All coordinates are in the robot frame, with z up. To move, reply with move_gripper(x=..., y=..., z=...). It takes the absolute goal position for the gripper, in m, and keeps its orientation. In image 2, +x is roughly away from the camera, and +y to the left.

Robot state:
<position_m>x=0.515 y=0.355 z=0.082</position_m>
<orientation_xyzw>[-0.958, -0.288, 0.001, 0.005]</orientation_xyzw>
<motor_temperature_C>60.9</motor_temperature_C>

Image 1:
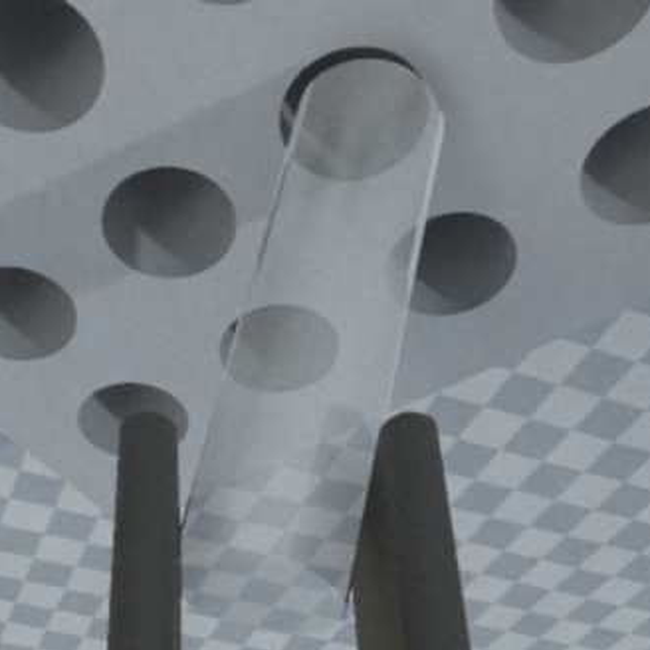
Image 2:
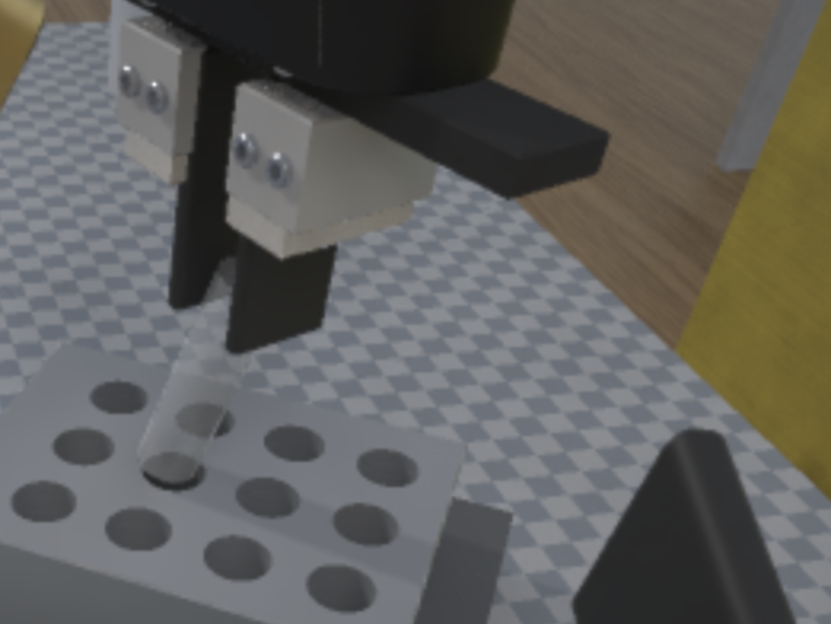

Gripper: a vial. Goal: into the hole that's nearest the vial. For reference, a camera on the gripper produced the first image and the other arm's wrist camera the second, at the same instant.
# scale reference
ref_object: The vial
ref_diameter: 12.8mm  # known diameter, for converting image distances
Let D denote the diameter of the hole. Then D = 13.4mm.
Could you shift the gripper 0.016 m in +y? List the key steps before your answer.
Now at x=0.515 y=0.355 z=0.082
Move by x=0.000 y=0.016 z=0.000
x: 0.515 + 0.000 = 0.515
y: 0.355 + 0.016 = 0.371
z: 0.082 + 0.000 = 0.082
Answer: move_gripper(x=0.515, y=0.371, z=0.082)
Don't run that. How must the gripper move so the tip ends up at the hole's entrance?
move_gripper(x=0.515, y=0.353, z=0.080)
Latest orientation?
[-0.958, -0.288, 0.001, 0.005]
